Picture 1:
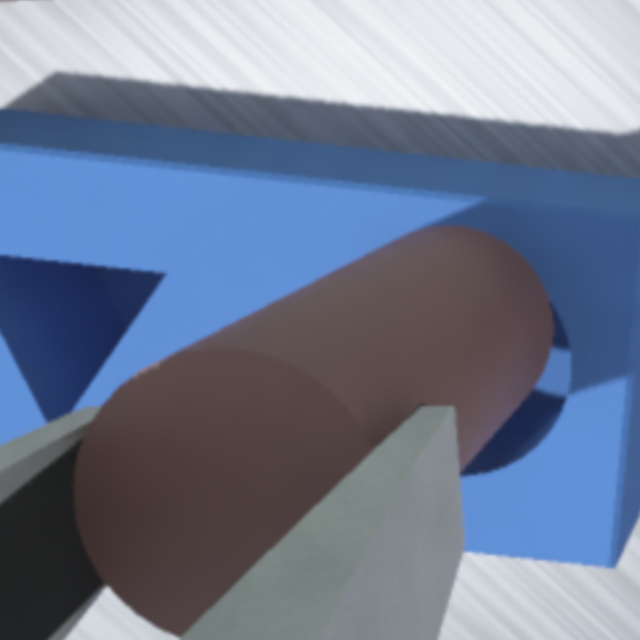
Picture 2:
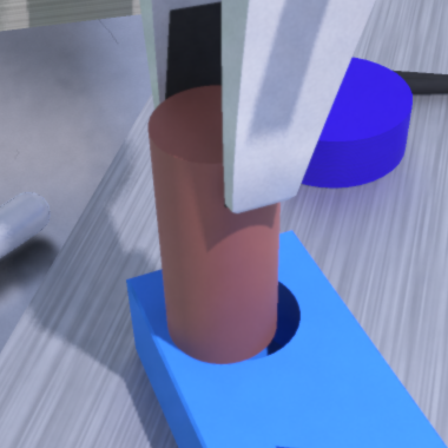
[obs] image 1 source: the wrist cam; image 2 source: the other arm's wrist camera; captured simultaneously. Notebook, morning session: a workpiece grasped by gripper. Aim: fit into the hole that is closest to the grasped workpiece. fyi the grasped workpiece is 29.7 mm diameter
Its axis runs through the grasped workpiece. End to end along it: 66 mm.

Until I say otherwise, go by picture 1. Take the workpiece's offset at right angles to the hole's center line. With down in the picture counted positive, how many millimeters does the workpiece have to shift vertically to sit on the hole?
5.6 mm
